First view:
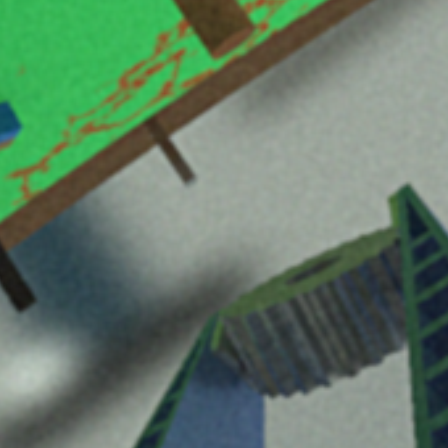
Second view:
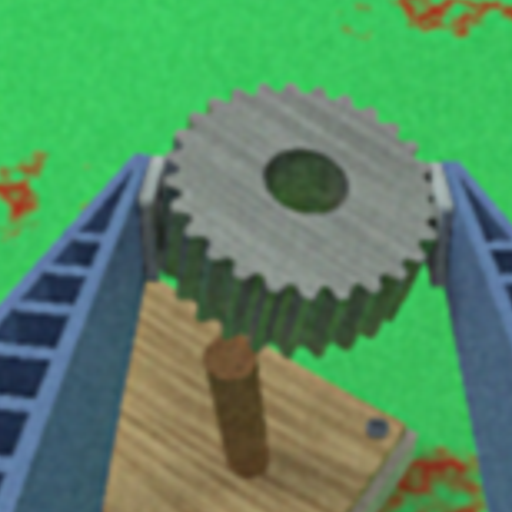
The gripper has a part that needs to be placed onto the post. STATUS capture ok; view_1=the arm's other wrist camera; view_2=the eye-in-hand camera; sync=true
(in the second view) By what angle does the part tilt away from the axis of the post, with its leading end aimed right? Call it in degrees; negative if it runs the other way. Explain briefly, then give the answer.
Leading end at (286, 246)
10 mm back along its center line: (298, 208)
If it were straight, that would be at (285, 207)
The difference has a component of 13.0 px right
At about 6.7 px/mm, that's 13.0 / 6.7 = 1.9 mm
Its rear end leans asin(1.9 / 10) = 11° that way, so its leading end points left
Answer: -11

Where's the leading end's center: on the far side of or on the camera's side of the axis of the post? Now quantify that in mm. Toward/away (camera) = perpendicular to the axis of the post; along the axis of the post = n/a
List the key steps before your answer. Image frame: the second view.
The second view: leading end at (286, 246), post at (230, 356)
The first view: leading end at (313, 270), post at (234, 42)
Let g be the gap along the axis, d the offset away from the second view's camera, and s the offset to the right in the second view
s ≈ 11.9 mm
In the second view it looks 16.0 mm out along the axis: 0.5 g + 0.87 d - 0.06 s = 16.0
In the first view it looks 43.3 mm out along the axis: 0.97 g + 0.23 d + 0.09 s = 43.3
Solving: g = 45.1 mm, d = -6.7 mm
Answer: 6.7 mm to the camera's side
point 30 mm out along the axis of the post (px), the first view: (322, 164)
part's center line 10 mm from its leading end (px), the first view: (336, 315)
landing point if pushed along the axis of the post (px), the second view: (293, 379)
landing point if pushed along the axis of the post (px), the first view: (177, 80)

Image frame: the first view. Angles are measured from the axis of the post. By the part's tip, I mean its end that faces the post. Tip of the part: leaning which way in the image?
Right
